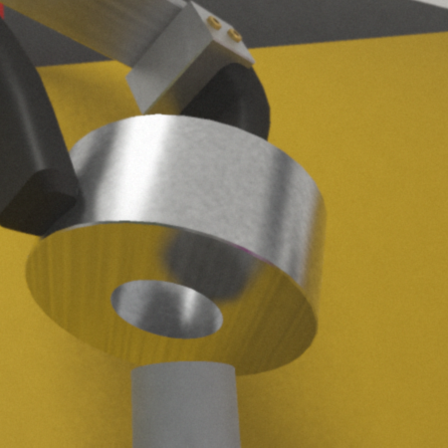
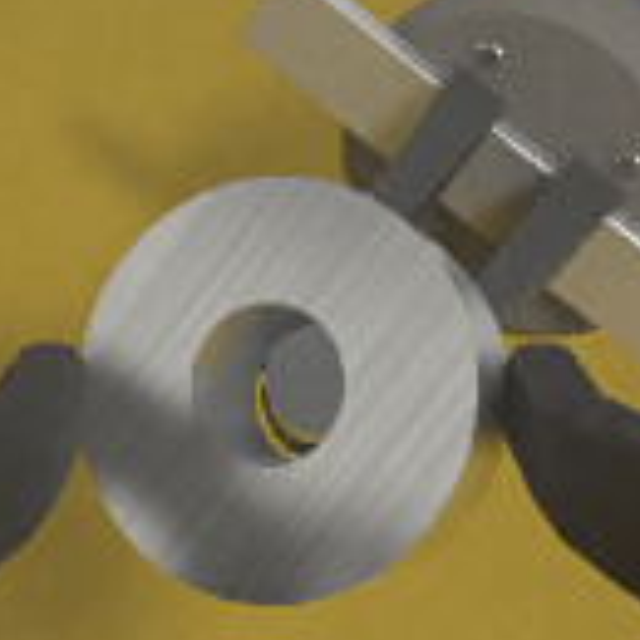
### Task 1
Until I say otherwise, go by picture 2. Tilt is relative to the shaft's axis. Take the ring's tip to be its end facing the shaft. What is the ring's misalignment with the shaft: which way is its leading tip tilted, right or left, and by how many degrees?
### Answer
Right, 20 degrees

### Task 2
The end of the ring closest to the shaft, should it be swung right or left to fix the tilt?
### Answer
It should be swung left.

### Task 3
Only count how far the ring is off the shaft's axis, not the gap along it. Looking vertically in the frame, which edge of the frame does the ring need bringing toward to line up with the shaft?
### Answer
The top edge

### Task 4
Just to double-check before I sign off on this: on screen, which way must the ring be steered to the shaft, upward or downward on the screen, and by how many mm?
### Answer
Upward, 3.1 mm

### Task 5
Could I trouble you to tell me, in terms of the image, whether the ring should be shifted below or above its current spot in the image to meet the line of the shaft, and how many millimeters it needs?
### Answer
Above, 3.1 mm
